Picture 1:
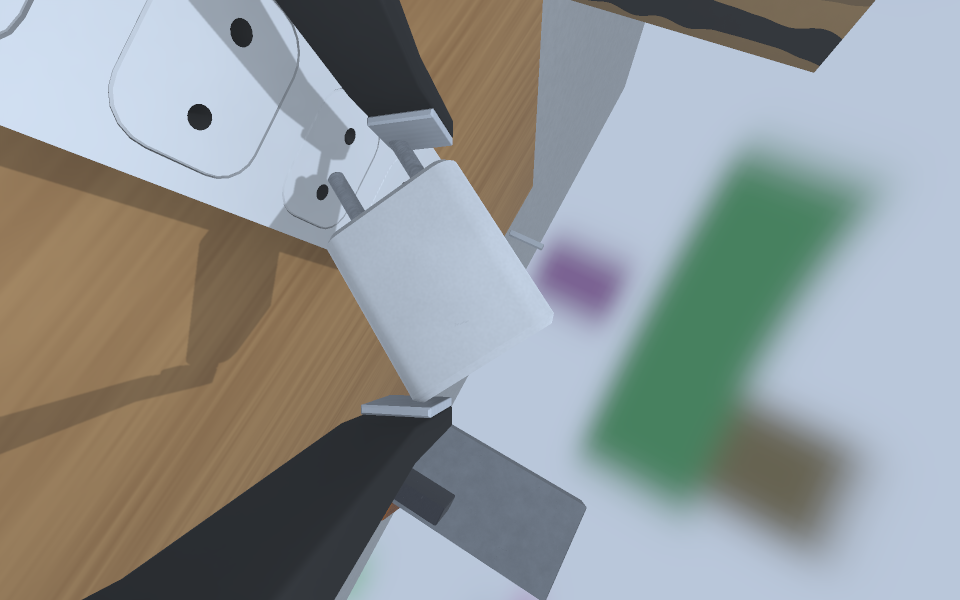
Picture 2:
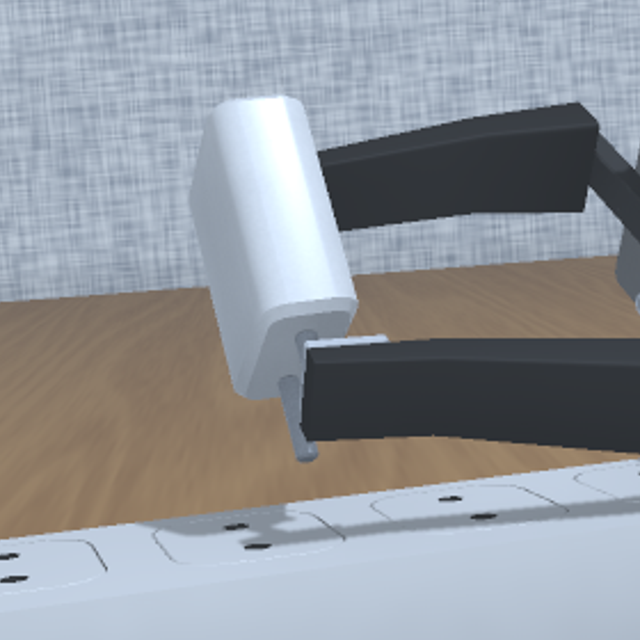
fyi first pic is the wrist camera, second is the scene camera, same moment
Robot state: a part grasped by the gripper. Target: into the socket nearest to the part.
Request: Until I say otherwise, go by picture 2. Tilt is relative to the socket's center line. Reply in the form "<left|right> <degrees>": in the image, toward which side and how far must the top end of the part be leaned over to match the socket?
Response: right 9
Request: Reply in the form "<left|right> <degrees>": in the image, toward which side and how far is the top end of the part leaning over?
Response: left 9
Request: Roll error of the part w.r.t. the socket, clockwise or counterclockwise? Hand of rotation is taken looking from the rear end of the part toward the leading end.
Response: counterclockwise
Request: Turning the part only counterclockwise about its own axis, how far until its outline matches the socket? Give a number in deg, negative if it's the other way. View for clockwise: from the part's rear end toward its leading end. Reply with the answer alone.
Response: -2
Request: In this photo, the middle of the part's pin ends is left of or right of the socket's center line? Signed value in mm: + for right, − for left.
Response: 14.4
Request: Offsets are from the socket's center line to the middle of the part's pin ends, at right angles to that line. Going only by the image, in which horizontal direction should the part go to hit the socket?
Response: Leftward
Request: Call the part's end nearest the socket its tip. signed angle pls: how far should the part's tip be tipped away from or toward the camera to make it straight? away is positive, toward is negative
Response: +30°
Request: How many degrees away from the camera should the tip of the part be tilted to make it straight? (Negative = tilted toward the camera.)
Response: 30°
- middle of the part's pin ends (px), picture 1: (363, 155)
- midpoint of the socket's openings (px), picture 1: (336, 164)
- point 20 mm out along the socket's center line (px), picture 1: (390, 189)
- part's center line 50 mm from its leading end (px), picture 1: (461, 316)
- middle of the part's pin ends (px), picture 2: (317, 439)
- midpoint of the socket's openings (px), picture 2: (246, 536)
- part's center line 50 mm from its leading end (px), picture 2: (256, 204)
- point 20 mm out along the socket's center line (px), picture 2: (237, 429)
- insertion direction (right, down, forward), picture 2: [0.07, 0.99, 0.15]
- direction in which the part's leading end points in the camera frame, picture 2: [0.25, 0.90, -0.36]
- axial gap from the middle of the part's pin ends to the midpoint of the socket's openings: 16.9 mm
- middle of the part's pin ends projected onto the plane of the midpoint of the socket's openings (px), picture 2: (324, 529)
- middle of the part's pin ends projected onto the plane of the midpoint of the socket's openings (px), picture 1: (312, 132)
